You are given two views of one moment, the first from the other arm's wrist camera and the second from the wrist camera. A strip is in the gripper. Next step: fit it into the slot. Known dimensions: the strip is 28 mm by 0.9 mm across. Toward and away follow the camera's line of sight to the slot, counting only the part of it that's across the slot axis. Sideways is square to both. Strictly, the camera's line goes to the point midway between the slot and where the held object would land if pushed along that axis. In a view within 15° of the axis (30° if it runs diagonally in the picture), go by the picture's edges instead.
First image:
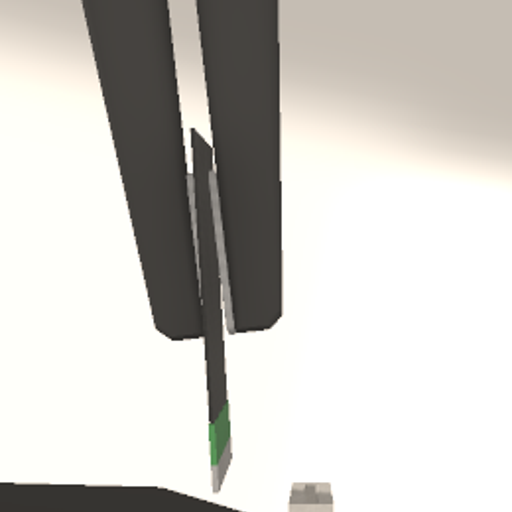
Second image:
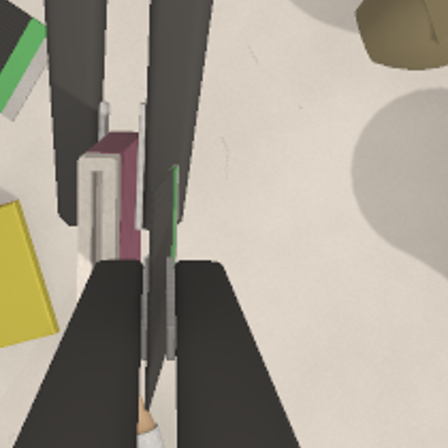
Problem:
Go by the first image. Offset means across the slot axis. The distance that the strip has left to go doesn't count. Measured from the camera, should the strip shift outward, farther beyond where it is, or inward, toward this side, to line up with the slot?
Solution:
Outward

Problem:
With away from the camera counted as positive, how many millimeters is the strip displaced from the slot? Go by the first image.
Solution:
-1.9 mm

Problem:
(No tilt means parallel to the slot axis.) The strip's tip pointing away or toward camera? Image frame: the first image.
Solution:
away

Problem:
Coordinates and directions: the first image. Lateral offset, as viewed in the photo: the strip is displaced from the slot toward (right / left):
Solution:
Left

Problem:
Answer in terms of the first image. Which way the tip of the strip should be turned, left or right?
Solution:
It should be turned to the left.
